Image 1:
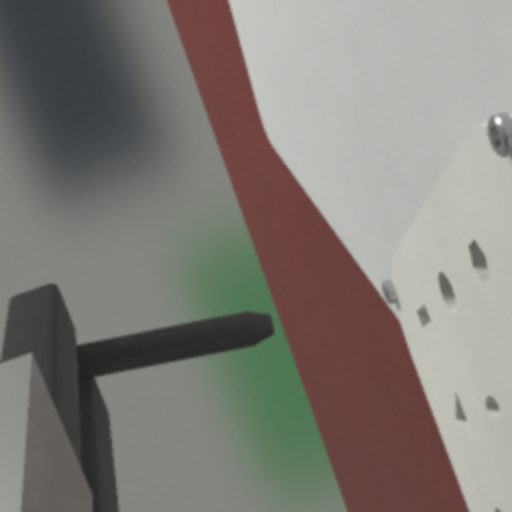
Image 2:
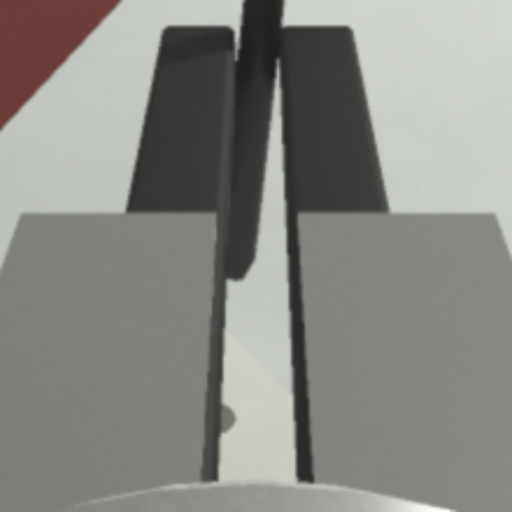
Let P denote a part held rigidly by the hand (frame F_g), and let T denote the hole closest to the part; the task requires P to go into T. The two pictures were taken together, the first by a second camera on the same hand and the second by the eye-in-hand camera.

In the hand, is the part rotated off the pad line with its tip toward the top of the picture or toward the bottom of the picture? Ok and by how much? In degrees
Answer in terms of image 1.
Down, 6°
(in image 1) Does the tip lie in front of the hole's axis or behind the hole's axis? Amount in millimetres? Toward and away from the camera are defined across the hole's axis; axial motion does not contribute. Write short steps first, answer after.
Image 1: tip at (272, 324), hole at (447, 292)
Image 2: tip at (234, 274), hole at (214, 418)
Let g be the gap along the axis, d the offset away from image 1's camera, and s the offset downward in image 1
s ≈ -3.2 mm
In image 1 it looks 28.8 mm out along the axis: 0.97 g + 0.25 d = 28.8
In image 2 it looks 22.3 mm out along the axis: 0.72 g + 0.62 d - 0.3 s = 22.3
Solving: g = 29.7 mm, d = -0.1 mm
=> In front, 0.1 mm
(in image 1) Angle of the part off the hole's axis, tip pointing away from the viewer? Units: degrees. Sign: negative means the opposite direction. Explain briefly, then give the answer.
If it were straight, the part would be seen about 86° from end-on
It's seen about 86° from end-on
Its tail end leans 86 - 86 = 0°
=> 0
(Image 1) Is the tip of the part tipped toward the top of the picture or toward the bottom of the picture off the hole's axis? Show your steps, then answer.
Tip at (272, 324)
30 mm back along its center line: (108, 356)
If it were straight, that would be at (111, 370)
The difference has a component of 14.5 px toward the top of the picture
At about 5.45 px/mm, that's 14.5 / 5.45 = 2.7 mm
Its tail end leans asin(2.7 / 30) = 5° that way, so its tip points toward the bottom of the picture
=> Down
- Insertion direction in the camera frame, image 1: [0.94, -0.29, -0.15]
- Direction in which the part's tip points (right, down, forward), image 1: [0.96, -0.21, -0.17]
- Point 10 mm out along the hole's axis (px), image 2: (215, 373)
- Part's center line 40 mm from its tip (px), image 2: (258, 56)
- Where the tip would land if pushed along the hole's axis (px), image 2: (231, 414)
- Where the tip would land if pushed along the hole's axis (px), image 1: (442, 274)
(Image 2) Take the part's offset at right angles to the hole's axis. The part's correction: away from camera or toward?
Toward the camera.
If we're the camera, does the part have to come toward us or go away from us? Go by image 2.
toward us
